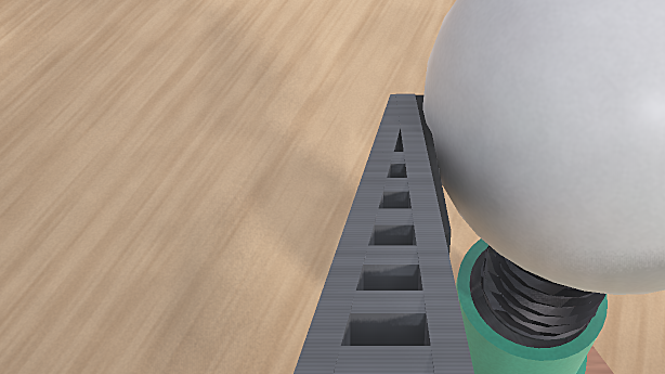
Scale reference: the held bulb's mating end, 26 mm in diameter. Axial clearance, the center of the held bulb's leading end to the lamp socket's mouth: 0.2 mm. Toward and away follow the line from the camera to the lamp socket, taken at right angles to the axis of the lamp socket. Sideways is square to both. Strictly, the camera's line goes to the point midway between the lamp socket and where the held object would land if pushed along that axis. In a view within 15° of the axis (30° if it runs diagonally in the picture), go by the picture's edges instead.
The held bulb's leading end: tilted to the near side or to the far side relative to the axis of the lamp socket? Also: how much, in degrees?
0 deg
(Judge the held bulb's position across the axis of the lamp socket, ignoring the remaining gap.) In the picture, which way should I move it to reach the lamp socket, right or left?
left
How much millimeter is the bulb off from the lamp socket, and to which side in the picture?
1.1 mm to the right
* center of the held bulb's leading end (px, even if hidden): (537, 288)
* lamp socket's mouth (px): (531, 289)
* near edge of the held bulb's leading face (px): (520, 333)
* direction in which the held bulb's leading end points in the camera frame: [0.00, 0.65, 0.76]
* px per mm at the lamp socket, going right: 4.7
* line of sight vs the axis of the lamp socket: 31 deg
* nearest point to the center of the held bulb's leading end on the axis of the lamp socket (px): (531, 288)
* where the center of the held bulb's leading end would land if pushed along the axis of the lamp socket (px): (537, 289)
